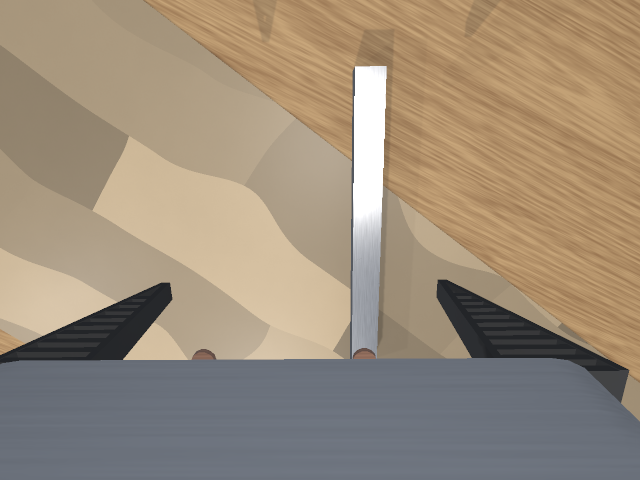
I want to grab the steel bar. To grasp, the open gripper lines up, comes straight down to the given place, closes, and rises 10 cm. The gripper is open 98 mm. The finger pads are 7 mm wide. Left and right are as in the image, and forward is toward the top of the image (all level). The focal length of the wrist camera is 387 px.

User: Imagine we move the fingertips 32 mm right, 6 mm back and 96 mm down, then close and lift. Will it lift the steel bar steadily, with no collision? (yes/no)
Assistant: yes

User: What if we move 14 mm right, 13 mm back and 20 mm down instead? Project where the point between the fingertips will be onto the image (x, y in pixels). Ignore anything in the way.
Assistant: (338, 297)

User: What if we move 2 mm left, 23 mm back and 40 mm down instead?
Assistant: (304, 298)

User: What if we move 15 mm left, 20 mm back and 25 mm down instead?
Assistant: (273, 306)

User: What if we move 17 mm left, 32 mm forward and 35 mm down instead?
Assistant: (266, 187)
